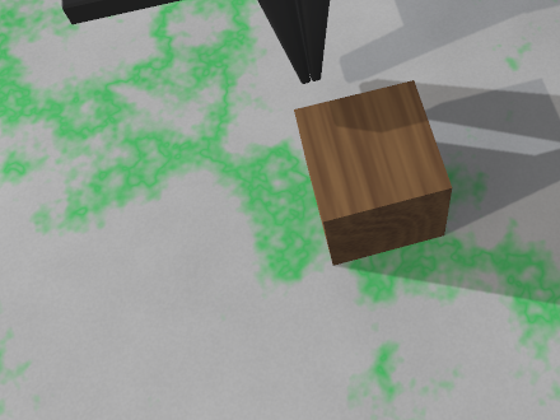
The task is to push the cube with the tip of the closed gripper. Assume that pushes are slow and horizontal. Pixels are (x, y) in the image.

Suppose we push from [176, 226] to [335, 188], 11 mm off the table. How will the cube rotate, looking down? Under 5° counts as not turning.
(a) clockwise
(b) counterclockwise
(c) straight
c
